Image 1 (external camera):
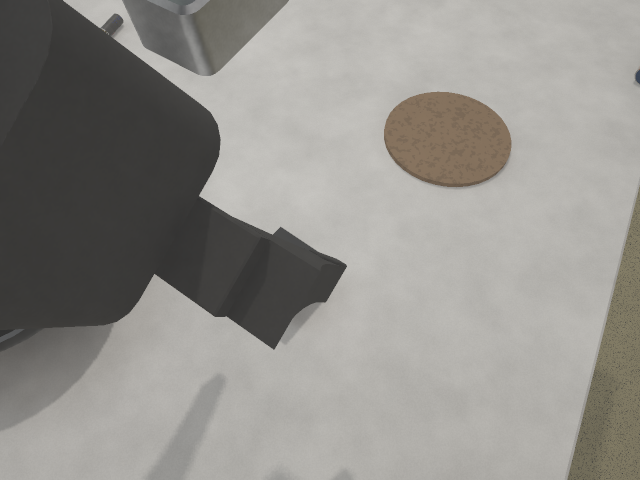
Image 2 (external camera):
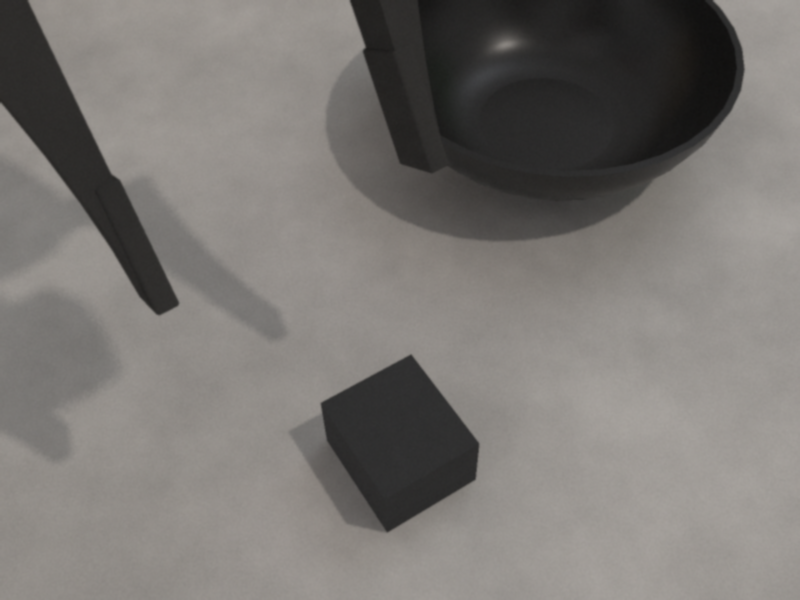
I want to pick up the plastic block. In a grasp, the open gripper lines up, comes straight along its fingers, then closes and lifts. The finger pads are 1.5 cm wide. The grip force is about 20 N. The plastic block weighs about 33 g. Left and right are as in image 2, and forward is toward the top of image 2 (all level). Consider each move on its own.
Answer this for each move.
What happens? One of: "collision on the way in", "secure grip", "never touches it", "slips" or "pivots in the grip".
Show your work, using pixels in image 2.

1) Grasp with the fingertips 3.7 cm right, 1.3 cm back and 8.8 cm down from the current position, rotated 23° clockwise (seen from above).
Open fingertips: (321, 453) and (543, 409)
Their height above the table: 1.5 cm
Way in: clear.
The fingers overlap it by 1.7 cm from their tips.
Width at the pads: 3.8 cm
Once gripped, the pads press on it head-on.
Weight: about 33 g
Center of mass: (399, 441)
The pads can hold that.
Answer: secure grip

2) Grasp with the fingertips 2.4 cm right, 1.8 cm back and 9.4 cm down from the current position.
Open fingertips: (300, 515) and (487, 398)
Their height above the table: 0.9 cm
Way in: clear.
The fingers overlap it by 2.4 cm from their tips.
Width at the pads: 3.4 cm
Once gripped, the pads press on it head-on.
Weight: about 33 g
Center of mass: (399, 441)
The pads can hold that.
Answer: secure grip
